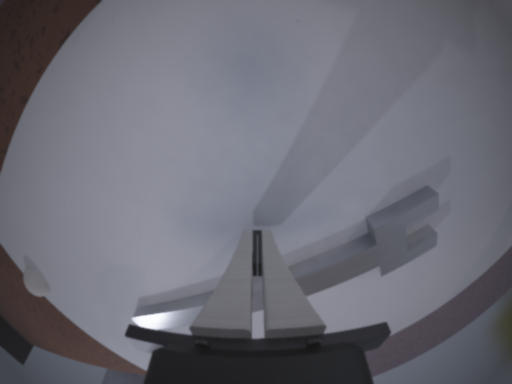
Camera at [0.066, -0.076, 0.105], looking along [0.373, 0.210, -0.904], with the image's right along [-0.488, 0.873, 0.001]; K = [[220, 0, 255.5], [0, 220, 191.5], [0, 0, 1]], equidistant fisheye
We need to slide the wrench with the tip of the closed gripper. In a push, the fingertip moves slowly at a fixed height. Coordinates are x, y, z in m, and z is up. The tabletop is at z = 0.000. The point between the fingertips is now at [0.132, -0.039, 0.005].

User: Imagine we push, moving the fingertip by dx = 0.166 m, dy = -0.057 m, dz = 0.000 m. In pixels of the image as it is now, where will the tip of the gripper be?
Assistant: [129, 319]

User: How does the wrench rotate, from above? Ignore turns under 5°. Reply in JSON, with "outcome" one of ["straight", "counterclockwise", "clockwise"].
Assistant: {"outcome": "straight"}

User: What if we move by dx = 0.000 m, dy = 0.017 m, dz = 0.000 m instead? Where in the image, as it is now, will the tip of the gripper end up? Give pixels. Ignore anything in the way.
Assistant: [282, 247]
